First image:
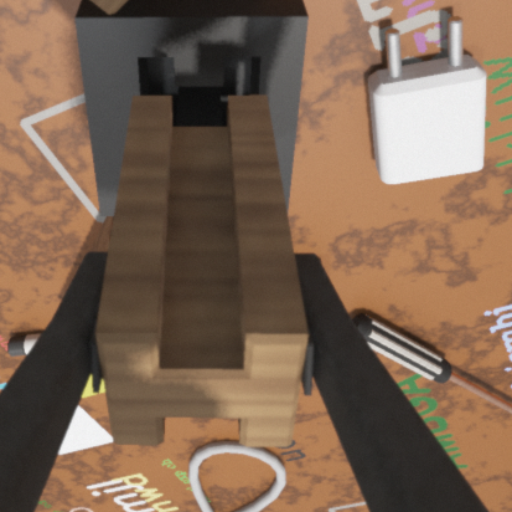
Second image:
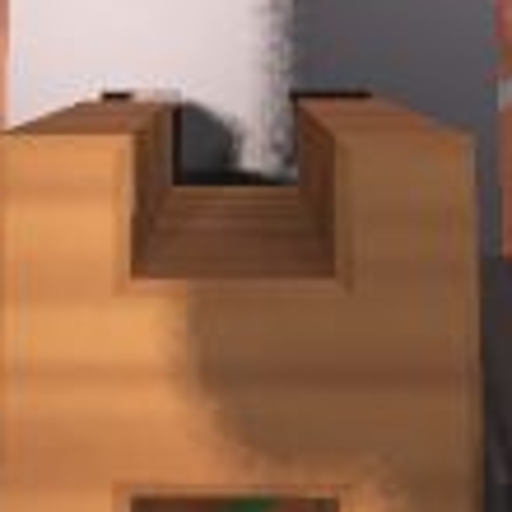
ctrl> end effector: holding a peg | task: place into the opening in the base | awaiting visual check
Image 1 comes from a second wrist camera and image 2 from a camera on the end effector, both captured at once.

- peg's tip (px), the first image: [199, 145]
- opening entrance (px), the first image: [199, 107]
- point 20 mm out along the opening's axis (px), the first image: [199, 150]
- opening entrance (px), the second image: [235, 230]
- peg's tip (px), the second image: [234, 250]
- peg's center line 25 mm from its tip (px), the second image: [234, 285]
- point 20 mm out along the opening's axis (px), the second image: [236, 252]
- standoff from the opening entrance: 17.6 mm
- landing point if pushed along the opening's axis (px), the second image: [234, 231]
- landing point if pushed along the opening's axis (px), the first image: [199, 107]

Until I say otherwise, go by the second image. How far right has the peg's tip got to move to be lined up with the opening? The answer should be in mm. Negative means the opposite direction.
0.1

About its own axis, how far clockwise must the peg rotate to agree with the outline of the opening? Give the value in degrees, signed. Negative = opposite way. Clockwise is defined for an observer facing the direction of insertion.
0

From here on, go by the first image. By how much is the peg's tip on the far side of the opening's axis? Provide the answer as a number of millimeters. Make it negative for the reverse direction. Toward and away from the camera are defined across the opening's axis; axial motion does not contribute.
0.0

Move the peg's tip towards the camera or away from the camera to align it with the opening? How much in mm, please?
0.0 mm
